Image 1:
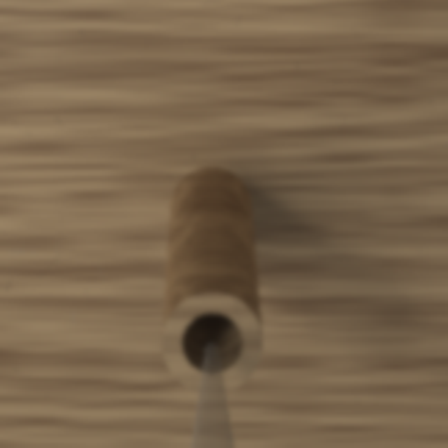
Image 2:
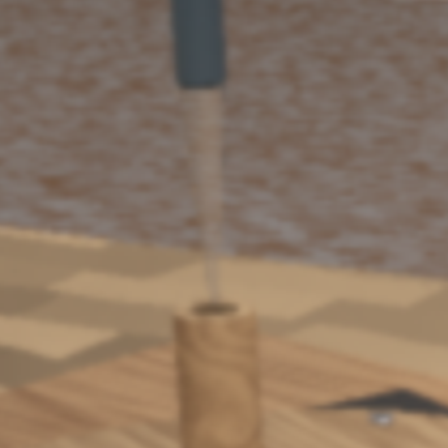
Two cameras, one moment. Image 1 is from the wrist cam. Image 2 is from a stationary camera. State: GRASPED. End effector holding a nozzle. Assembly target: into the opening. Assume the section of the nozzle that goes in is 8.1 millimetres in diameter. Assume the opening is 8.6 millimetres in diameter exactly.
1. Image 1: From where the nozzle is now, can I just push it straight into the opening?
Yes. It's lined up and straight, so guide it straight in.

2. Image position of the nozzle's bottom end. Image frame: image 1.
[212, 349]

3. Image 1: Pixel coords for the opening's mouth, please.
[212, 343]

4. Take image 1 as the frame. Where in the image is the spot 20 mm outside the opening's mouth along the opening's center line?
[213, 437]

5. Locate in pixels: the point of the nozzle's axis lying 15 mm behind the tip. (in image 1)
[212, 418]

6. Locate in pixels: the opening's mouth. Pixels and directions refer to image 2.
[214, 309]

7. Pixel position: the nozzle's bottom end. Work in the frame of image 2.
[213, 301]

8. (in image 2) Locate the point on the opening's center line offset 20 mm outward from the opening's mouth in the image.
[207, 192]

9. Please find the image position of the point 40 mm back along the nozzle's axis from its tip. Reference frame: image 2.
[200, 64]

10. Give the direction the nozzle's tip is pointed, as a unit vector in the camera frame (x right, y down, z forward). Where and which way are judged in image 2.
[0.03, 0.94, 0.33]

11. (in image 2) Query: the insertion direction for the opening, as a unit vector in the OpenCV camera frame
[0.03, 0.94, 0.33]

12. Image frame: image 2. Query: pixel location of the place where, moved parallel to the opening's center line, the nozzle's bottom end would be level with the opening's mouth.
[214, 309]

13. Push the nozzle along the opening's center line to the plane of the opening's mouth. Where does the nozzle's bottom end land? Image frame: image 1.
[212, 343]
